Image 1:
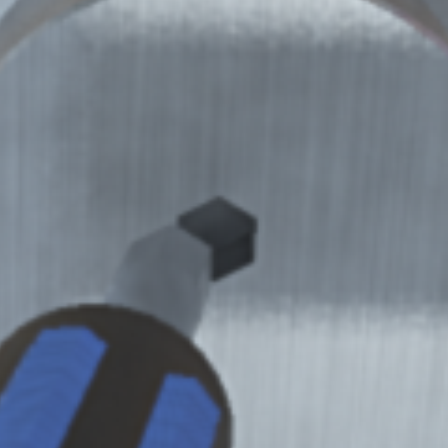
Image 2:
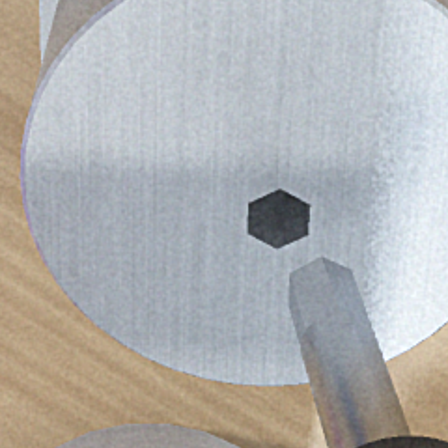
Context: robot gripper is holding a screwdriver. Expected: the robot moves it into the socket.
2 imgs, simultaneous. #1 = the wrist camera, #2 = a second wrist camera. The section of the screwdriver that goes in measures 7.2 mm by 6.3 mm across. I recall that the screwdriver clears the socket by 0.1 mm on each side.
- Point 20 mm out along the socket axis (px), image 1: (224, 317)
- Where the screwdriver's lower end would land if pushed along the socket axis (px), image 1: (170, 227)
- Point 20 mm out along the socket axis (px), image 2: (282, 331)
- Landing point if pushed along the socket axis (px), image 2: (314, 227)
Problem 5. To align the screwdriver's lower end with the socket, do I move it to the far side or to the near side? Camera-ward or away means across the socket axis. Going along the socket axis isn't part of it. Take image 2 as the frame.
Near side
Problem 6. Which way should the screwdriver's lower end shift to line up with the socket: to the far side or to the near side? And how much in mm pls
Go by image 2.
1 mm to the near side
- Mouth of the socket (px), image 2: (278, 219)
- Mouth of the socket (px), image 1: (216, 239)
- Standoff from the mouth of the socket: 11 mm
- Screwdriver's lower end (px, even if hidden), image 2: (318, 284)
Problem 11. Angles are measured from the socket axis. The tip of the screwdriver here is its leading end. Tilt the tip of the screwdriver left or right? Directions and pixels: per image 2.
Right
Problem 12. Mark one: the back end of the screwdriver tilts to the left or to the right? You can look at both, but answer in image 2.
right
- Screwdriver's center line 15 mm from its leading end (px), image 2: (348, 375)
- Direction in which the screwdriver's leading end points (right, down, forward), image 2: [-0.17, -0.45, 0.88]
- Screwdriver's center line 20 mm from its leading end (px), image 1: (133, 353)
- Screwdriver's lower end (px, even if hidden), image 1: (171, 265)
